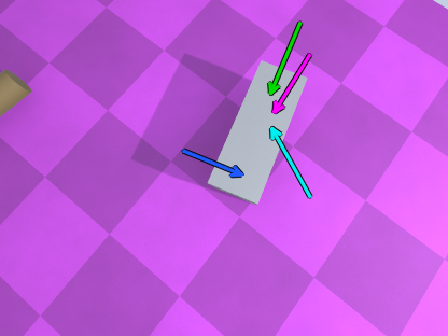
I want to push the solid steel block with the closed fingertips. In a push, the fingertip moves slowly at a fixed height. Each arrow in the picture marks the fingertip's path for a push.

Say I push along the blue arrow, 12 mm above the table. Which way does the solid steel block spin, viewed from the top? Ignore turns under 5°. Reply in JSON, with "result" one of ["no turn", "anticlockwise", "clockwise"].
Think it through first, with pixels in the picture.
The push goes from (183, 150) to (241, 174).
In the picture, it goes mostly right.
The center of mass is at (258, 136).
The push's line passes below the center of mass.
Pushing right, below the center of mass, turns it counterclockwise.
Answer: {"result": "anticlockwise"}
